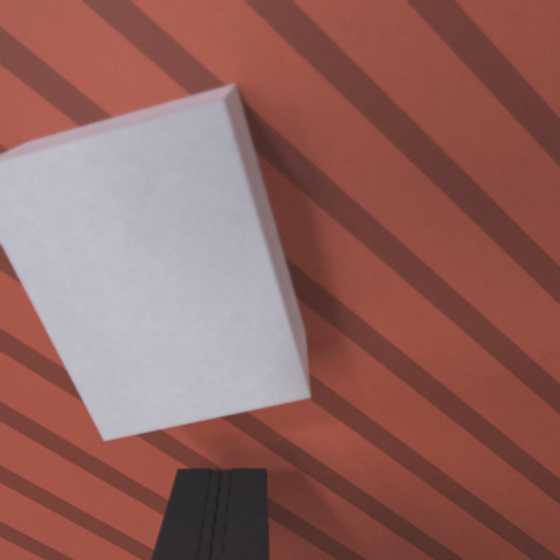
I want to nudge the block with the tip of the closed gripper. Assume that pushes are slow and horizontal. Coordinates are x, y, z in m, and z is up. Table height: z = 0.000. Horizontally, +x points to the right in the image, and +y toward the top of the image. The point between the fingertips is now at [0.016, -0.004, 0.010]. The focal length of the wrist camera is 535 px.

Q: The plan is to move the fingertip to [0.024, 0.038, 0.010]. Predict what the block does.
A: It slides, and turns counterclockwise by about 25° (seen from above).
